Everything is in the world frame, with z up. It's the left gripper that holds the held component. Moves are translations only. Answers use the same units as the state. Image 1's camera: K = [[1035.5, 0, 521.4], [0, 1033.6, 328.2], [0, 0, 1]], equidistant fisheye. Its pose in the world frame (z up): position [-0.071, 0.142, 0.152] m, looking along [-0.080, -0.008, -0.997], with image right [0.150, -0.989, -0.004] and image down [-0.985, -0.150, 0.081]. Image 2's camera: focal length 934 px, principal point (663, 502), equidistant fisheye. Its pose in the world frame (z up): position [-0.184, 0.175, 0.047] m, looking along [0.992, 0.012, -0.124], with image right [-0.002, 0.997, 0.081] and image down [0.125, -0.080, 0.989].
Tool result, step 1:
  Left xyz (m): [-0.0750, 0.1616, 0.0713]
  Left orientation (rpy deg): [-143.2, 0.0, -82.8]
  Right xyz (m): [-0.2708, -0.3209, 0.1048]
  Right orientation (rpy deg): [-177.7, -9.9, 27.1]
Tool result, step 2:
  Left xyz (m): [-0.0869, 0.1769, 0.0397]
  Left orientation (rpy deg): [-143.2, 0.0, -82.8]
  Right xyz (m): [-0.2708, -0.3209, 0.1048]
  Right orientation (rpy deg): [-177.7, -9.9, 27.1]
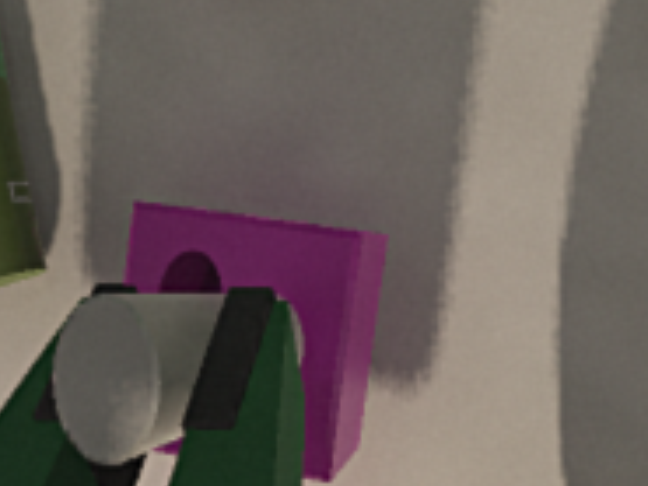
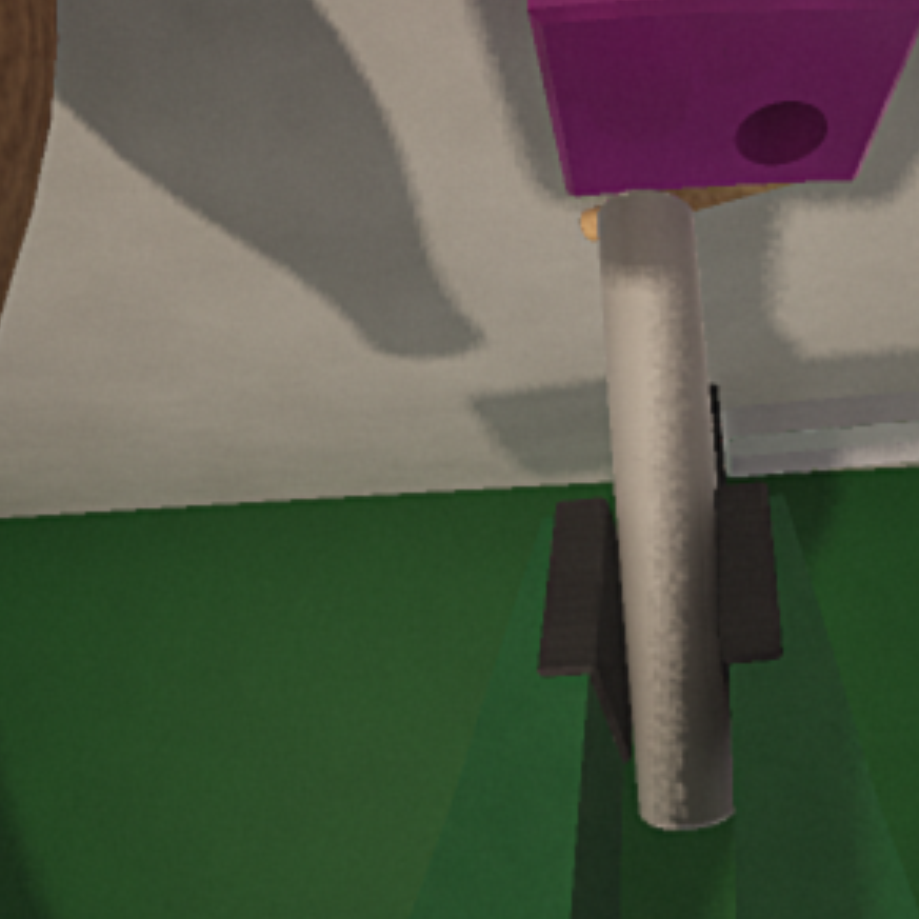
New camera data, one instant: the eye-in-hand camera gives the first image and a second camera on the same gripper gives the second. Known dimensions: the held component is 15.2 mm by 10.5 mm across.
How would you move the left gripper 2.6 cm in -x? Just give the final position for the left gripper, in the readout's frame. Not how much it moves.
[-0.1129, 0.1769, 0.0397]
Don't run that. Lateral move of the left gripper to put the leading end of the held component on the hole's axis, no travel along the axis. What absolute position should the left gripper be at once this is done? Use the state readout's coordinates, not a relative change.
[-0.0831, 0.1937, 0.0397]
